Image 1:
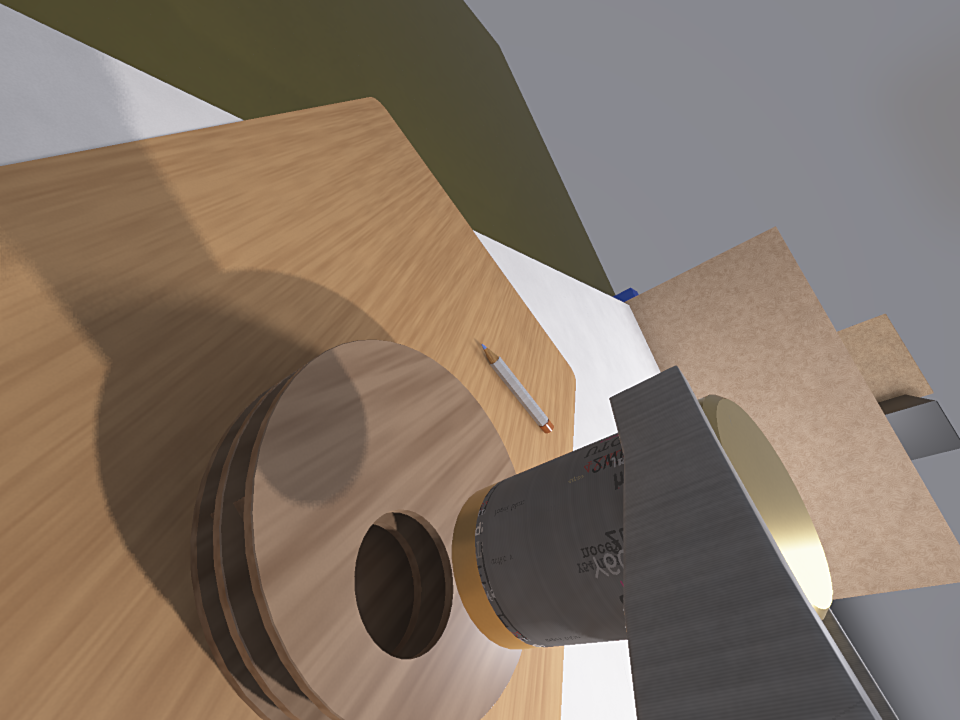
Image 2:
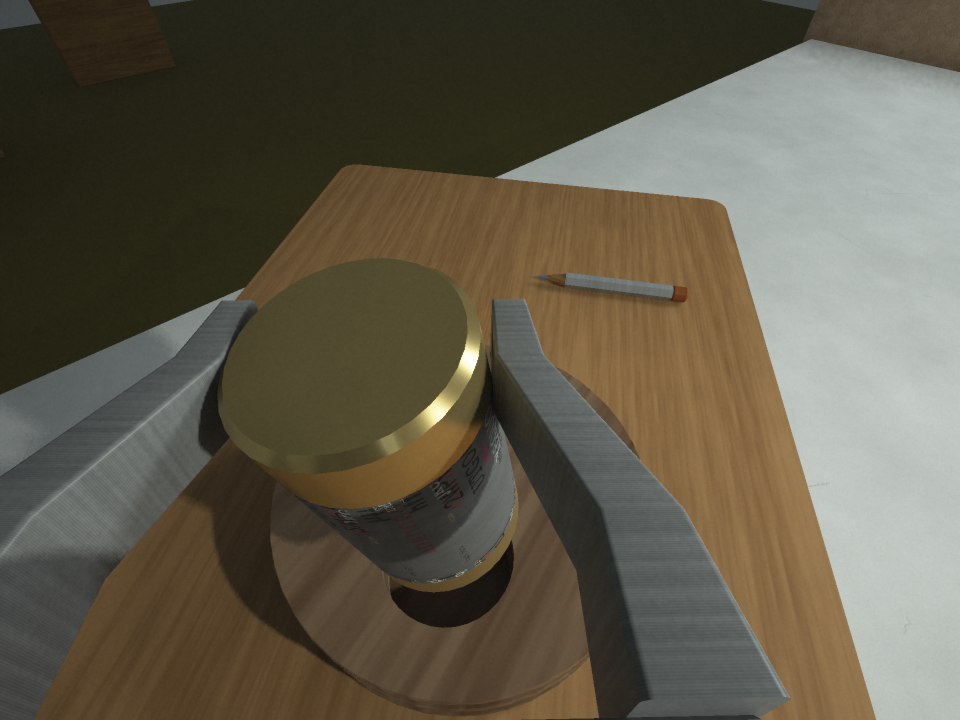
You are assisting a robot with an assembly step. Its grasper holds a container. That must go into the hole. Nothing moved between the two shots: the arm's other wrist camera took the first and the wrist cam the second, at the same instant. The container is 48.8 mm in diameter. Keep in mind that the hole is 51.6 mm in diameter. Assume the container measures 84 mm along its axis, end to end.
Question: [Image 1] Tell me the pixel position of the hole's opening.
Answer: (408, 578)
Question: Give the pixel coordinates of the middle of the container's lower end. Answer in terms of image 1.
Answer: (505, 562)
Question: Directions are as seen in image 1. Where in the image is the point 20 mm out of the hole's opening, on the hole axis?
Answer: (448, 568)
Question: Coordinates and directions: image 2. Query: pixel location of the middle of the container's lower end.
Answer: (441, 509)
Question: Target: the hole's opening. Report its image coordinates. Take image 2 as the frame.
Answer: (448, 554)
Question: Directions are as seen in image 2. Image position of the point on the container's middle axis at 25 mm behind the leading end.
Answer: (423, 476)
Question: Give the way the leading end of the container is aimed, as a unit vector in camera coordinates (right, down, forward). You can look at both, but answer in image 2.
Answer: [0.15, 0.61, 0.78]
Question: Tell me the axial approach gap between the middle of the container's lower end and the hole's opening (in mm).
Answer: 45.4 mm
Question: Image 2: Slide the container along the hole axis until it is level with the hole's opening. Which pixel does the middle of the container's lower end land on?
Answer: (448, 560)
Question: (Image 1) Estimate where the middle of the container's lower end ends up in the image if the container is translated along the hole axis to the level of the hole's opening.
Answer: (407, 585)
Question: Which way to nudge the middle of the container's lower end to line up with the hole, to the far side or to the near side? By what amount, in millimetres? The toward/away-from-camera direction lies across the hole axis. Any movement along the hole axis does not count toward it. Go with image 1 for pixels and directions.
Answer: far side, 1.2 mm
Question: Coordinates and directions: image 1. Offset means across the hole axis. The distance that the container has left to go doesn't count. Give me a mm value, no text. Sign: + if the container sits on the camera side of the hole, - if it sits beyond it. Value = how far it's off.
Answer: 1.2
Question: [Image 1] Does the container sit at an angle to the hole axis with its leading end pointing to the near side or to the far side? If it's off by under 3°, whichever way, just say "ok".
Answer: far side
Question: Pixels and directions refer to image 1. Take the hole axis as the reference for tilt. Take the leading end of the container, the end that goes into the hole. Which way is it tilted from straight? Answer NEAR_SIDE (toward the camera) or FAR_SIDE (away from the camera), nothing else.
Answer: FAR_SIDE
